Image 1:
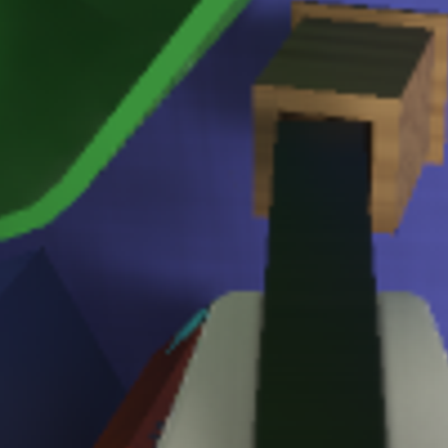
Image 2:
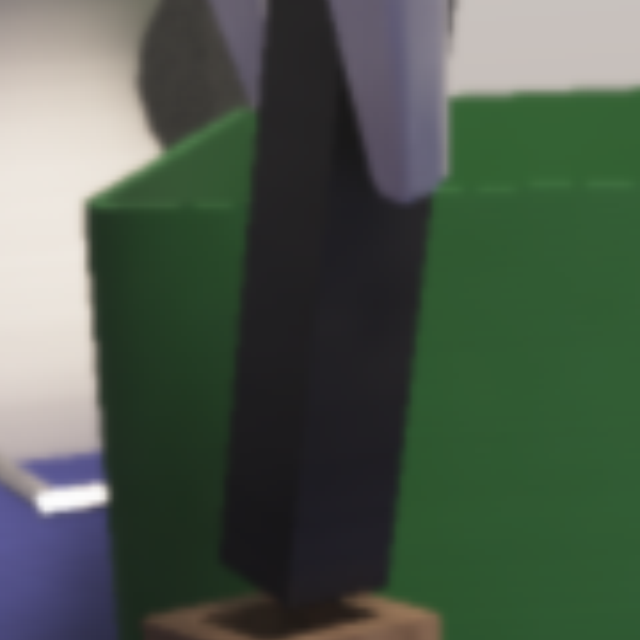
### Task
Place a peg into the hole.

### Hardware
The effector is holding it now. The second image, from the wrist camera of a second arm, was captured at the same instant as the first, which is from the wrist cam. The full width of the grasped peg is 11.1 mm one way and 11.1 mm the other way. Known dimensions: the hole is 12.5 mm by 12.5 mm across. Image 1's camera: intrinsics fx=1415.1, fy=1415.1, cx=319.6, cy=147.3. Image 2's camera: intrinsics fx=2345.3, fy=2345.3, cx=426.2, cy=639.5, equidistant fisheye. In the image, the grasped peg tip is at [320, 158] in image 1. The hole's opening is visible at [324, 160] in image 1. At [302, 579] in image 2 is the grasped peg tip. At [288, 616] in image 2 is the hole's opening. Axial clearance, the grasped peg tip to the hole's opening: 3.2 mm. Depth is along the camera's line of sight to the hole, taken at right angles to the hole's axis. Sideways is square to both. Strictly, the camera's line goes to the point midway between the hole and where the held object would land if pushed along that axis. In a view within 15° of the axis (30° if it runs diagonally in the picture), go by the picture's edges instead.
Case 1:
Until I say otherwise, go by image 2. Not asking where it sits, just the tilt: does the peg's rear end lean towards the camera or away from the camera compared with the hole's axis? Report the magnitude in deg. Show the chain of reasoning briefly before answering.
If it were straight, the peg would be seen about 76° from end-on
It's seen about 66° from end-on
Its rear end leans 76 - 66 = 10° towards the camera, so its tip points away from the camera
=> 10 degrees towards
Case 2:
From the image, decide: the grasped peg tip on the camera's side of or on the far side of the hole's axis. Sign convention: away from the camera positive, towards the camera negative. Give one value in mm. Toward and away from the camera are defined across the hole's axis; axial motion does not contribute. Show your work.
Image 2: tip at [302, 579], hole at [288, 616]
Image 1: tip at [320, 158], hole at [324, 160]
Let g be the gap along the axis, d the offset away from image 2's camera, and s the offset to the right in image 2
s ≈ 1.5 mm
In image 2 it looks 3.3 mm out along the axis: 0.97 g + 0.25 d = 3.3
In image 1 it looks -0.6 mm across the axis (right is positive): -0.99 d + 0.13 s = -0.6
Solving: g = 3.2 mm, d = 0.8 mm
=> 0.8
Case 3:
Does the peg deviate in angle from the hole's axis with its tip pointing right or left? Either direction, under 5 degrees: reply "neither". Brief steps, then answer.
Tip at [302, 579]
30 mm back along its center line: [333, 262]
If it were straight, that would be at [280, 249]
The difference has a component of 51.2 px right
At about 11.49 px/mm, that's 51.2 / 11.49 = 4.5 mm
Its rear end leans asin(4.5 / 30) = 9° that way, so its tip points left
=> left
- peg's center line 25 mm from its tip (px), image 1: [320, 250]
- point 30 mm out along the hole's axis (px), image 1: [261, 272]
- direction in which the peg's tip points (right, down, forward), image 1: [0.00, -0.41, 0.91]
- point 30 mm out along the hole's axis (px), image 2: [265, 287]
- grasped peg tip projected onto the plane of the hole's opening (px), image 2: [304, 613]
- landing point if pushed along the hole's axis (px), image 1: [325, 148]
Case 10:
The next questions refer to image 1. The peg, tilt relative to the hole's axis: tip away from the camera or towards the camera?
away
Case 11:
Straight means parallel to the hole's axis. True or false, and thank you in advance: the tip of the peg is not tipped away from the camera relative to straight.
False
